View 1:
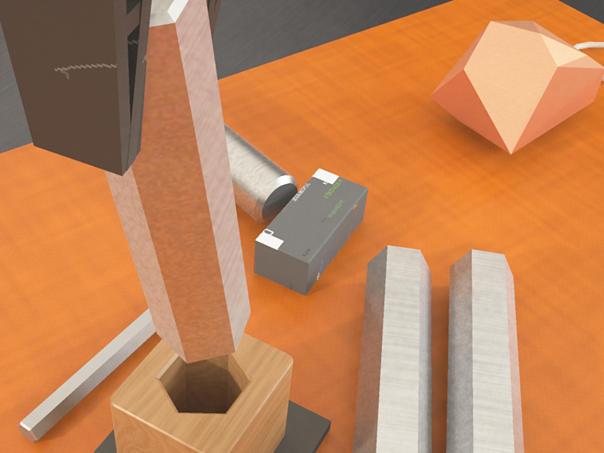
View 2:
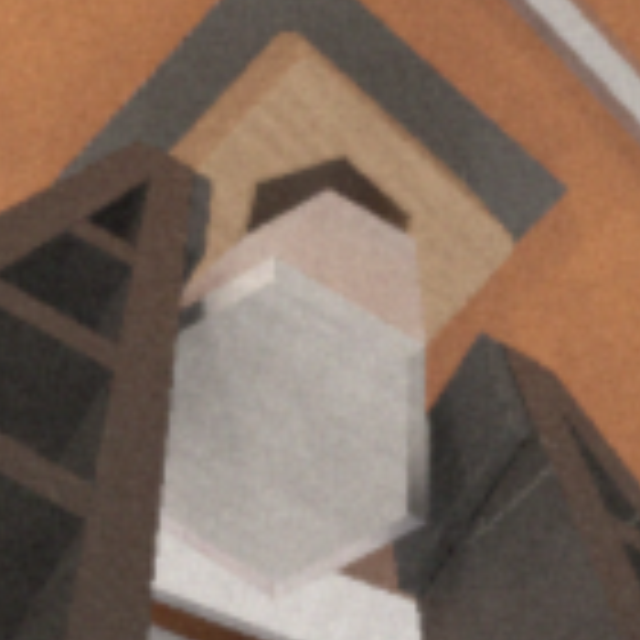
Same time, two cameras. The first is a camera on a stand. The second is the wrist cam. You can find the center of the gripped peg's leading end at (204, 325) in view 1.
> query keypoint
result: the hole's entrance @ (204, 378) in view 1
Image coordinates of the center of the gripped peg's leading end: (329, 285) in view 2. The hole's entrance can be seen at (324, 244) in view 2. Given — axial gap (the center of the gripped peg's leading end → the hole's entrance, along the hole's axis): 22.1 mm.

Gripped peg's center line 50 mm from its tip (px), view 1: (172, 183)
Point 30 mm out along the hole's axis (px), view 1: (204, 297)
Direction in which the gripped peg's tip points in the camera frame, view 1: [0.03, 0.62, 0.78]
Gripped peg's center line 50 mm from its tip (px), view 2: (308, 342)
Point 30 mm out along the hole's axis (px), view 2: (349, 304)
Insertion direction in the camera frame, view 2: [0.06, -0.10, 0.99]
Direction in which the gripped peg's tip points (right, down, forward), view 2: [0.19, 0.04, 0.98]
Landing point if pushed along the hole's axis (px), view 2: (313, 243)
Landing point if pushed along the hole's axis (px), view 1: (204, 382)
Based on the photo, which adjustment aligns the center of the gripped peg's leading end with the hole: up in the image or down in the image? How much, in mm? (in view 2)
0 mm
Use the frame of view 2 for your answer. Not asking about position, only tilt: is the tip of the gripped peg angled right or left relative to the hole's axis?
Right
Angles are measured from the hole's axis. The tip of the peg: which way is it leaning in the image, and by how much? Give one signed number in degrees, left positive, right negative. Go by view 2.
-8°
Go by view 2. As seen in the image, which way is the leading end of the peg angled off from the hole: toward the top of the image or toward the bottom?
bottom
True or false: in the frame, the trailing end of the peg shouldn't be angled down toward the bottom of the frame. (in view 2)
False
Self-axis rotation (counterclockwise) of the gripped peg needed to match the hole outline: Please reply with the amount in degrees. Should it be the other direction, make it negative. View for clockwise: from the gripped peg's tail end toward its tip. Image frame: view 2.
-13
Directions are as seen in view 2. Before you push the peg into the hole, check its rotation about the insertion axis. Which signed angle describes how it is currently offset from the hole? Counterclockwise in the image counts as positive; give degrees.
+13°
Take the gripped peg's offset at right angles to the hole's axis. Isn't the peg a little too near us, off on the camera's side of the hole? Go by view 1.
Yes
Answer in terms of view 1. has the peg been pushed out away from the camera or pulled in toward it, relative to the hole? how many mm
pulled in toward the camera, 1 mm
